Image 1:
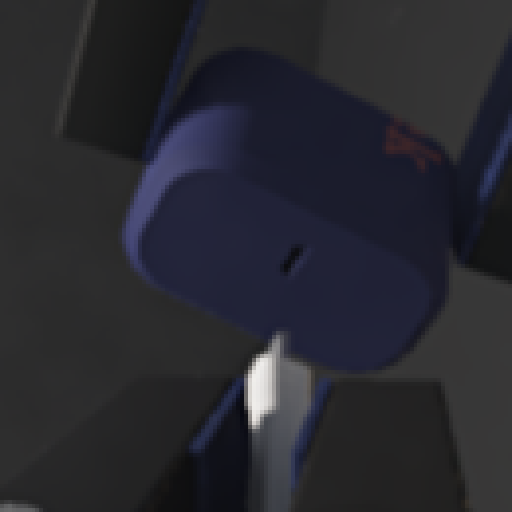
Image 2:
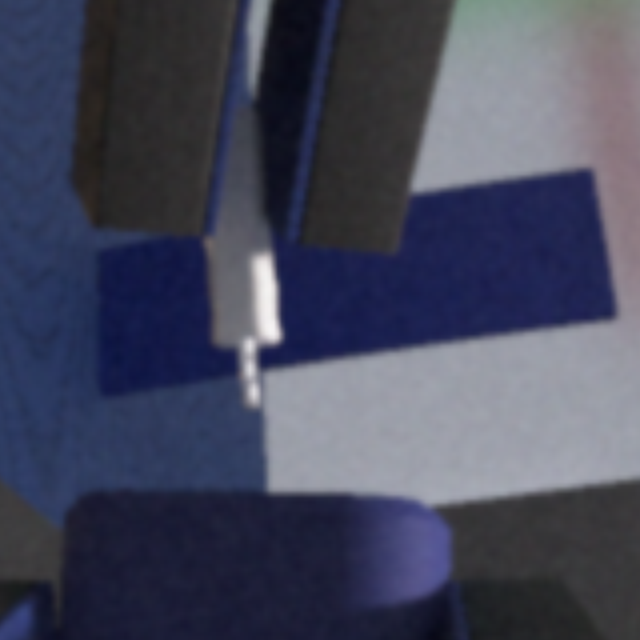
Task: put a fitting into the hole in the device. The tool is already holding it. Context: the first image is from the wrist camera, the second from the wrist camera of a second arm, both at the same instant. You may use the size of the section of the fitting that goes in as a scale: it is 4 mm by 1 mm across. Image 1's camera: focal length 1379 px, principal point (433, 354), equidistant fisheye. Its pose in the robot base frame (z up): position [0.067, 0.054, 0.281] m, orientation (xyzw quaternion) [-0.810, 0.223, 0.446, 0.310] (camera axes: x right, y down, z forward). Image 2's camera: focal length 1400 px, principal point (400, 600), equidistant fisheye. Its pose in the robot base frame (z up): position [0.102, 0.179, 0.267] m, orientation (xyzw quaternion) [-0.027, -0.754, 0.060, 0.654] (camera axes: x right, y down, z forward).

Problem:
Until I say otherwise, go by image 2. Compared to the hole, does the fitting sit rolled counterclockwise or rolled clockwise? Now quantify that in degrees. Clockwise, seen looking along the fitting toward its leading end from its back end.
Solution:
Hard to tell from this view: somewhere between 23° clockwise and 8° counterclockwise. A closer look or another angle would help.
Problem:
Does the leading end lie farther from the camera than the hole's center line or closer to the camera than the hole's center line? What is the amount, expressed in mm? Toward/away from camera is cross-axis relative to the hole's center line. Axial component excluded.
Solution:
3.9 mm farther
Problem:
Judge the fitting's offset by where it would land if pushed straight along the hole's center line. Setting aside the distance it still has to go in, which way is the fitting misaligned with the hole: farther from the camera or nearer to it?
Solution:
Farther
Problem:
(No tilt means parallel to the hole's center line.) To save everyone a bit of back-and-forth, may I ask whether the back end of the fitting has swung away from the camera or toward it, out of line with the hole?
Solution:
Toward
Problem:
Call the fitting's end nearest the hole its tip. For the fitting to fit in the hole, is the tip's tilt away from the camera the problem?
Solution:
Yes
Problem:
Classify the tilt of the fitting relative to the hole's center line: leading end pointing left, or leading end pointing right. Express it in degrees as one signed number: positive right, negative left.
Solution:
8
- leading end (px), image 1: (277, 344)
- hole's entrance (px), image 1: (293, 260)
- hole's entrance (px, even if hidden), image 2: (252, 498)
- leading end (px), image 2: (252, 407)
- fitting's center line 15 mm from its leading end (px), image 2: (239, 247)
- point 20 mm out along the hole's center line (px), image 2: (264, 279)
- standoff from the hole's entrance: 8.8 mm
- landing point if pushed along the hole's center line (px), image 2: (247, 502)
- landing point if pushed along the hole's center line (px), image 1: (289, 290)
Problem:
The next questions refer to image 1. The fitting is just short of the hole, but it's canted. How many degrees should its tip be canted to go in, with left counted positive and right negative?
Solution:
-8°
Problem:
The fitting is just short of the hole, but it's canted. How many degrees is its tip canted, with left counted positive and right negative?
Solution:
+8°
